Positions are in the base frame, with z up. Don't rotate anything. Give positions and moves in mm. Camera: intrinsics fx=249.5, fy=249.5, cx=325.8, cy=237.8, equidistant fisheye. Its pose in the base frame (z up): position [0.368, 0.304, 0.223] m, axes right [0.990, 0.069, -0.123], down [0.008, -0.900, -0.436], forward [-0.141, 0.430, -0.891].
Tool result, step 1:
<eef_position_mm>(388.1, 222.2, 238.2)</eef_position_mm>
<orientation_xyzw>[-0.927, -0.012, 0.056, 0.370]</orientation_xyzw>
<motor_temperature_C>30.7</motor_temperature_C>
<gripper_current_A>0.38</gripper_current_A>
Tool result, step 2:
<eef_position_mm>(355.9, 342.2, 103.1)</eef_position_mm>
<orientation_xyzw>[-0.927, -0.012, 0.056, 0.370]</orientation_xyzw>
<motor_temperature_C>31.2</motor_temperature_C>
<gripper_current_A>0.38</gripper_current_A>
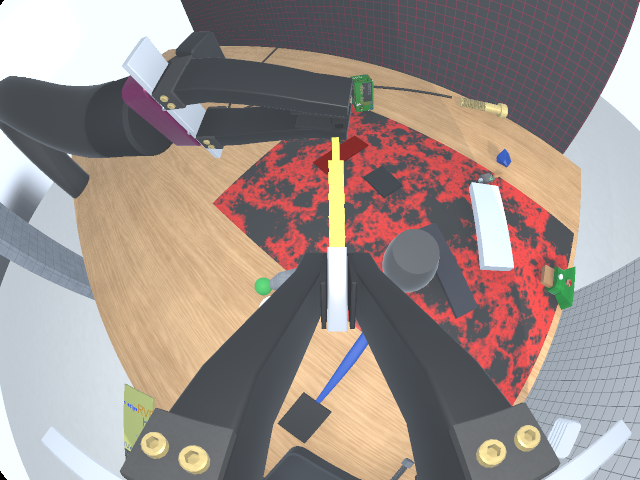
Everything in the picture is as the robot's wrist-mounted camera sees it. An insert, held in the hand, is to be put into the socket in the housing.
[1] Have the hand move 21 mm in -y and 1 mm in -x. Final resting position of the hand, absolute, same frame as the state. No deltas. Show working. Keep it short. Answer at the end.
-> Now at (355.9, 342.2, 103.1)
Move by (-1.0, -21.0, 0.0)
x: 355.9 - 1.0 = 354.9
y: 342.2 - 21.0 = 321.2
z: 103.1 + 0.0 = 103.1
Answer: (354.9, 321.2, 103.1)
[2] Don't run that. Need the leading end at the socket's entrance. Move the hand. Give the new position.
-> (357.8, 351.8, 104.2)
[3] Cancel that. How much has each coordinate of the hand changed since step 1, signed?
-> (-32.2, 120.0, -135.1)
